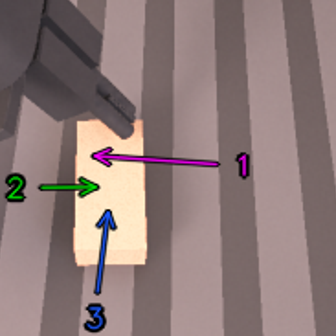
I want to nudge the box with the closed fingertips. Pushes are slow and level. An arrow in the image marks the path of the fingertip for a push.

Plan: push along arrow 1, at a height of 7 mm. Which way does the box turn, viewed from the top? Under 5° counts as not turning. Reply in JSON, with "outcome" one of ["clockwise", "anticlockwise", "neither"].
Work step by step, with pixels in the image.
The push goes from (217, 164) to (94, 155).
In the image, it goes mostly left.
The center of mass is at (110, 190).
The push's line passes above the center of mass.
Pushing left, above the center of mass, turns it counterclockwise.
Answer: {"outcome": "anticlockwise"}
